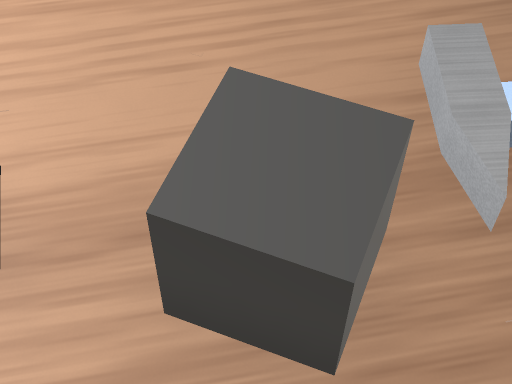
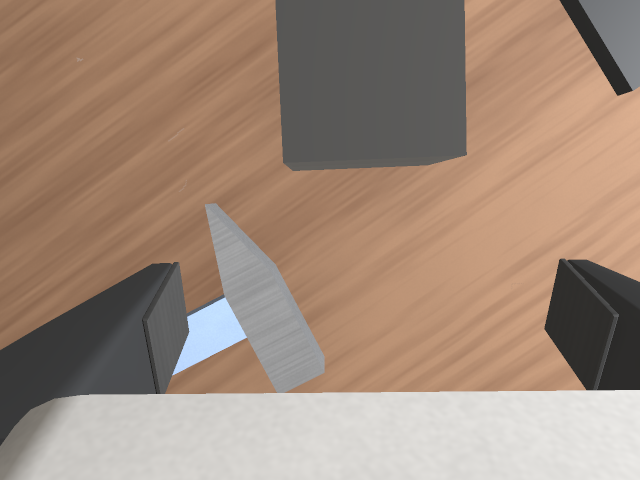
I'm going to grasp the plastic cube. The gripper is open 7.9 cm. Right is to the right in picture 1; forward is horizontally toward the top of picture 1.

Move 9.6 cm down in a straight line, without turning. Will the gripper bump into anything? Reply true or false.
false
